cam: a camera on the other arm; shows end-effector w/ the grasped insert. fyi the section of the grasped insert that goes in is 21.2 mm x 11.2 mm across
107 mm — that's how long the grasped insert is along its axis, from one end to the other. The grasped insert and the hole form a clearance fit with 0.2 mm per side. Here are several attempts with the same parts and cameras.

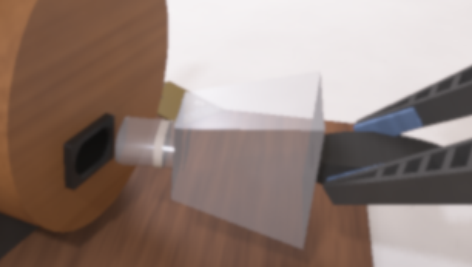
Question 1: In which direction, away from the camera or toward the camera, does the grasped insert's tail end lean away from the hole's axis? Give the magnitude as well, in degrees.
16° away

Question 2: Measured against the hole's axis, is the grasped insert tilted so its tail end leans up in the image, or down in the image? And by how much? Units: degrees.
11° up

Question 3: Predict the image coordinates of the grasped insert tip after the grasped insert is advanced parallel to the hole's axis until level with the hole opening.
(113, 137)

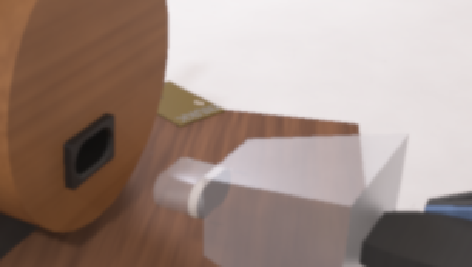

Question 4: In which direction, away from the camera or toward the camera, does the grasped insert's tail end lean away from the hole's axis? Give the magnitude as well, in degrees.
7° toward

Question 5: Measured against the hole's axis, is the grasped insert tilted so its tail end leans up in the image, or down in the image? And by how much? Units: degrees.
1° up

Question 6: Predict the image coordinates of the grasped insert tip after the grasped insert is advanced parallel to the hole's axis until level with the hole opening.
(91, 157)

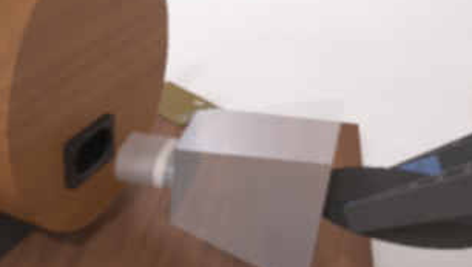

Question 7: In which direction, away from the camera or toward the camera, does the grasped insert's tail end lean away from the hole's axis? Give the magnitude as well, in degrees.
9° away

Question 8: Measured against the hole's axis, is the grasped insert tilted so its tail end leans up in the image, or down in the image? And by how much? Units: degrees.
6° up

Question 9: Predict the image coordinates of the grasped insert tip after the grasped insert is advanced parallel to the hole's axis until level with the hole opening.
(94, 146)

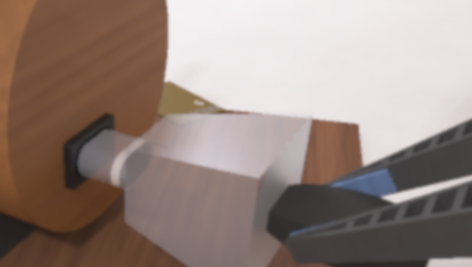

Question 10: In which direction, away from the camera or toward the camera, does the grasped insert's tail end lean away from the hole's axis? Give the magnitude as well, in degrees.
0°

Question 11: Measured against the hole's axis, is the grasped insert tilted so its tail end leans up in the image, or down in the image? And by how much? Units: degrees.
0°

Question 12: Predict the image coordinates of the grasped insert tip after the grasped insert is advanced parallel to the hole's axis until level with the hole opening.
(94, 152)

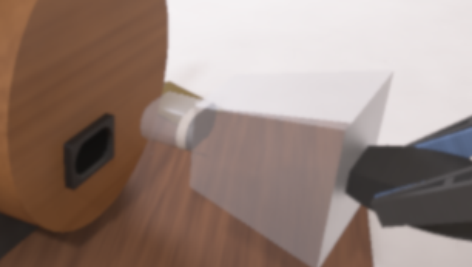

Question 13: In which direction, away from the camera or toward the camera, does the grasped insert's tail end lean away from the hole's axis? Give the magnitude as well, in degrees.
2° toward

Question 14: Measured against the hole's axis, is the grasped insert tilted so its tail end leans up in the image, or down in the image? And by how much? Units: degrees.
0°

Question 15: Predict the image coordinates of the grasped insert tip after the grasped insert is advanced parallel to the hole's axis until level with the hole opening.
(105, 100)
